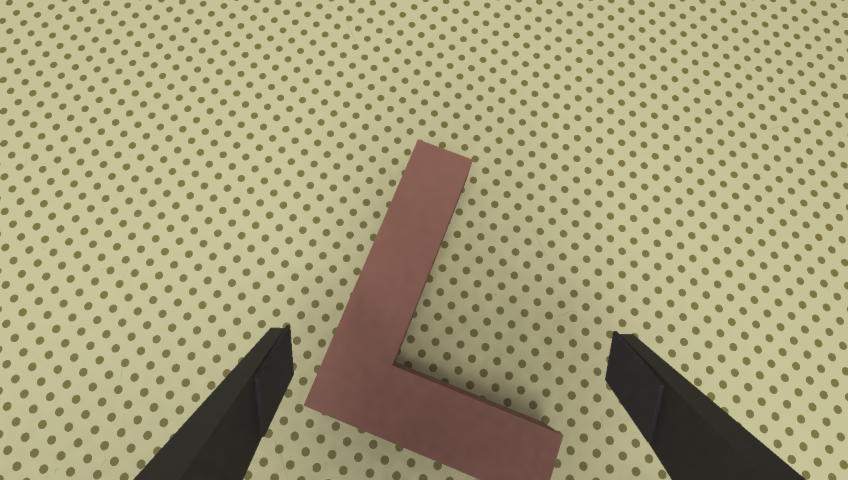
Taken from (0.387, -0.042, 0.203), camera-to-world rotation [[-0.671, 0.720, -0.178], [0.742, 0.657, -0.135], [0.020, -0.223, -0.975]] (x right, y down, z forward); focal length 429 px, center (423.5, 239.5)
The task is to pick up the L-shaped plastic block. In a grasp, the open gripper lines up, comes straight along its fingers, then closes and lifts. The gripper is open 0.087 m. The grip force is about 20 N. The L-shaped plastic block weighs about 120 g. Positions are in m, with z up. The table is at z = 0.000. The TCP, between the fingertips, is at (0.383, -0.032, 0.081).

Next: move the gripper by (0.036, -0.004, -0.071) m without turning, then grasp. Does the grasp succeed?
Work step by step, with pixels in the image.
Open fingertips: (270, 403) and (476, 407)
Their height above the table: 0.010 m
Way in: a finger hits the L-shaped plastic block at (485, 463).
Answer: No
